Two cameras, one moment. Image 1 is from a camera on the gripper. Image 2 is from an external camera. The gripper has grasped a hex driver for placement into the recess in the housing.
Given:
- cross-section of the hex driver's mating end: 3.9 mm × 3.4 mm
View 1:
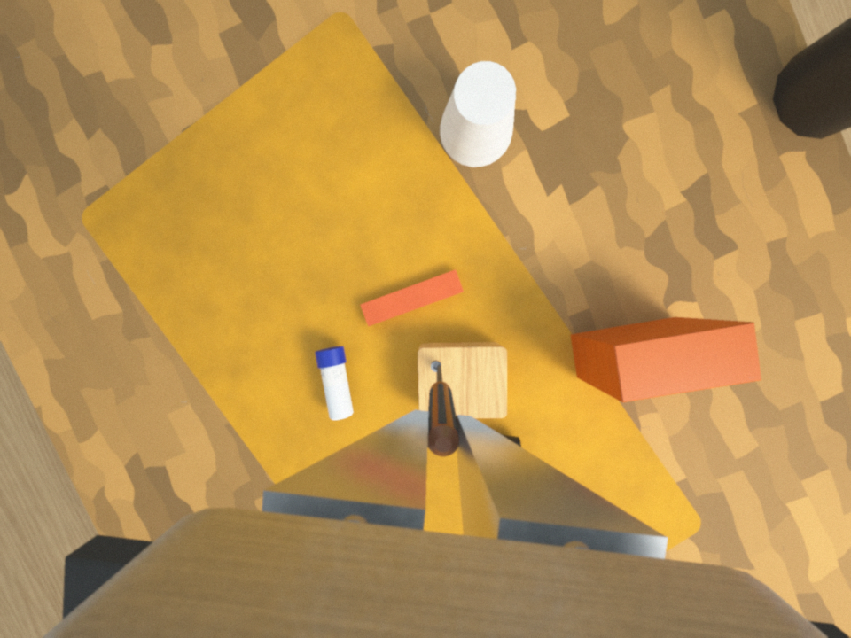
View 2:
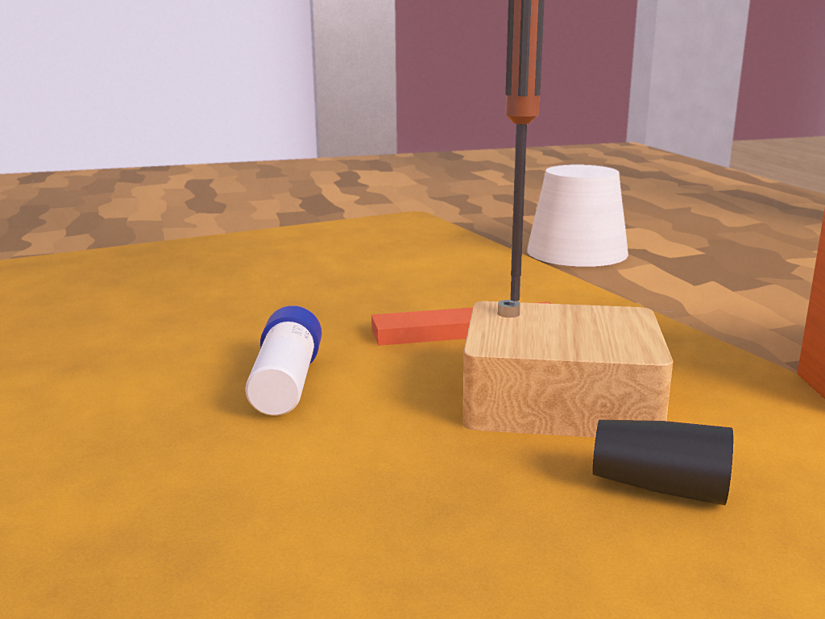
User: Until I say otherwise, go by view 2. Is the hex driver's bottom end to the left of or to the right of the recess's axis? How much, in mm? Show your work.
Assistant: Tip at x=515, y=299, recess at x=509, y=303
Gap along the axis ≈ 1.5 mm
Pushed straight in, it lands at x=514, y=303
Its miss has a component of 5.8 px right
Scale that way ≈ 2.58 px/mm
Offset = 5.8 / 2.58 = 2.2 mm
Final answer: right, 2.2 mm
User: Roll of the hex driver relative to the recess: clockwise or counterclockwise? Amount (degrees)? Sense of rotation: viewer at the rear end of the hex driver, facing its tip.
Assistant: Can't tell exactly from this view: probably between 32° clockwise and 14° counterclockwise. A closer look or another angle would help.
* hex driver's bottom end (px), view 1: x=439, y=366
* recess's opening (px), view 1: x=436, y=366
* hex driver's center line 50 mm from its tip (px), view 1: x=439, y=382
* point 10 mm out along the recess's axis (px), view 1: x=436, y=369
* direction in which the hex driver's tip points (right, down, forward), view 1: [0.03, -0.05, 1.00]
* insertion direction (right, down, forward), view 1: [0.03, -0.05, 1.00]
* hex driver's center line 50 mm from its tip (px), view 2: x=519, y=171
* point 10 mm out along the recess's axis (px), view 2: x=509, y=278
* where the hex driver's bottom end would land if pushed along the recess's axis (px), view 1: x=438, y=366
